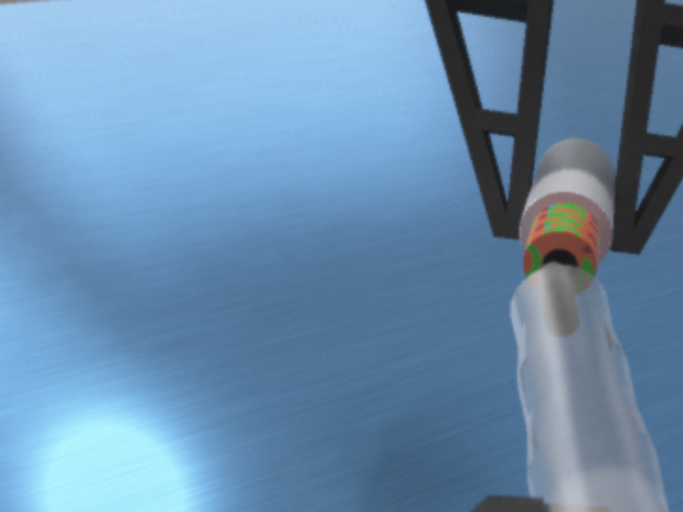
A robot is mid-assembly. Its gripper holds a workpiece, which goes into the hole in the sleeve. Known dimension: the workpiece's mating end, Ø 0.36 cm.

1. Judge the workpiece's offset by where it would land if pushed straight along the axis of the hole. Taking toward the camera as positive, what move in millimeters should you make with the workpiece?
1.3 mm
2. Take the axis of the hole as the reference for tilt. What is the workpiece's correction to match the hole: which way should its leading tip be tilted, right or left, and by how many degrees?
Right, 10.6 degrees
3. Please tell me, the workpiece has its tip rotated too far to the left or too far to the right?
Too far to the left.
